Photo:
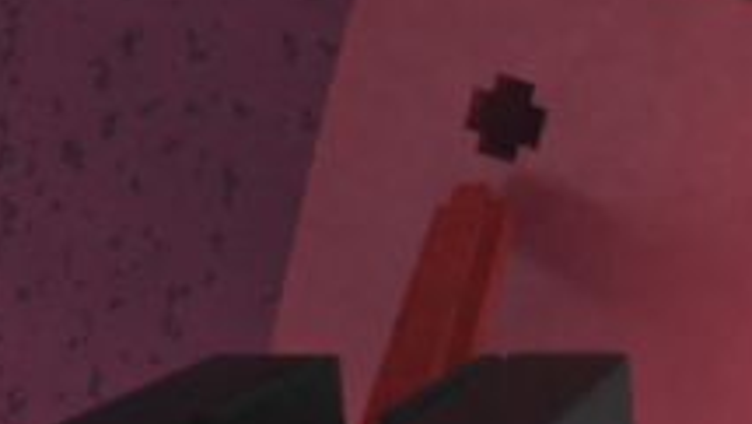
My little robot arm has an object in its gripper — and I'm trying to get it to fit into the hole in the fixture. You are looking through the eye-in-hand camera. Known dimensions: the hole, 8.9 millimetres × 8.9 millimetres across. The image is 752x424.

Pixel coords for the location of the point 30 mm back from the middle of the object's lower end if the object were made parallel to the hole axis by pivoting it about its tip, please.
[355, 256]
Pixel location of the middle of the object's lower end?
[475, 218]
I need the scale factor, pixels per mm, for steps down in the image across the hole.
9.3
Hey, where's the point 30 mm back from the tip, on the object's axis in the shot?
[438, 340]
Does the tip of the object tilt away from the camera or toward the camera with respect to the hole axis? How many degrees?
Away, 10.8°
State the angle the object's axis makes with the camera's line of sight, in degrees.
21.9°
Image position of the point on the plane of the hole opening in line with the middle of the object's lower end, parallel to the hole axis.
[499, 211]
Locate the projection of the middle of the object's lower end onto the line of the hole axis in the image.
[481, 122]
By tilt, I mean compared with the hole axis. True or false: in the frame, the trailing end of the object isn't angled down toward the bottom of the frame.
False
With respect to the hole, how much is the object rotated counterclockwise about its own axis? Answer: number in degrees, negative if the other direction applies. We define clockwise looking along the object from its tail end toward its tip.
+18.2
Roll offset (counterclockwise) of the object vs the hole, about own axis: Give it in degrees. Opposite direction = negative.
+18.2
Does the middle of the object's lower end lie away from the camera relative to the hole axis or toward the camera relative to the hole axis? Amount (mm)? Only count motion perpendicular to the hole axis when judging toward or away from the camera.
Away, 2.9 mm
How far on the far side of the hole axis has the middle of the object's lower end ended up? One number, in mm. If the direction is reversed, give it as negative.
+2.9
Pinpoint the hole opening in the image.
[505, 118]
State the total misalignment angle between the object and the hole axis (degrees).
20.4°
